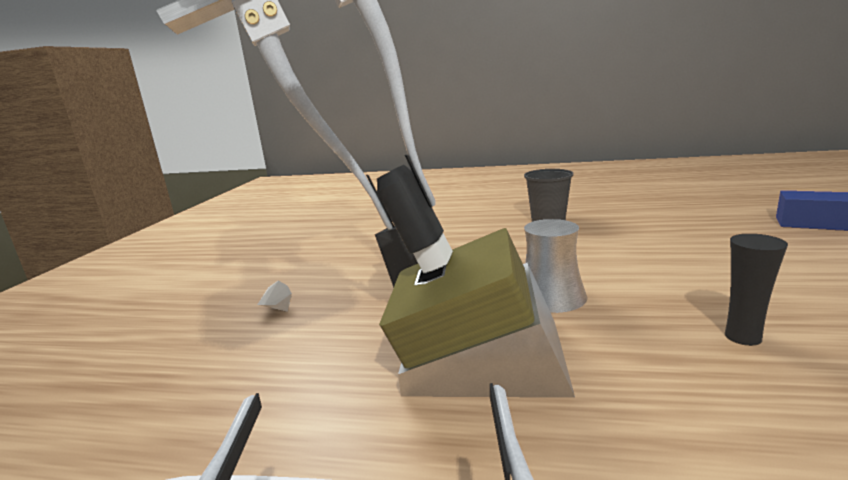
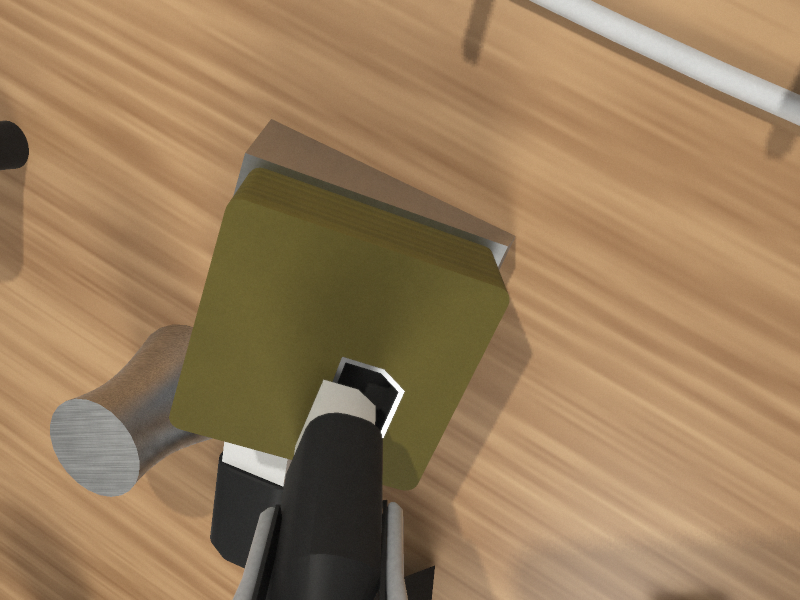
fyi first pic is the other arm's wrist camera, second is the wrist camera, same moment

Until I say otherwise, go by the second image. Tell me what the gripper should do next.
Swing the grasped plug's rear end 7° closer to the camera, pivoting on its tip. Shift the grasped plug 4.9 mm right and 2.6 mm closer to the camera. Then slide it straight in.
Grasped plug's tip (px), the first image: (438, 263)
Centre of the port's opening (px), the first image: (431, 271)
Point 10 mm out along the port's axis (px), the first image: (422, 254)
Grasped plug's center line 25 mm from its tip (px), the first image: (415, 219)
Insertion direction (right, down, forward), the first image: [0.44, 0.86, 0.26]
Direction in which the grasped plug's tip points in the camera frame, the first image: [0.46, 0.88, 0.14]
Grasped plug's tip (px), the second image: (336, 420)
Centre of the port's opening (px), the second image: (358, 409)
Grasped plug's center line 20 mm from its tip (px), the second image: (330, 487)
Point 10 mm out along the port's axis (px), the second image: (357, 436)
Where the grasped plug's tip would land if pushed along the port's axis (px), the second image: (337, 417)
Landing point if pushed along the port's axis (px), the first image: (439, 265)
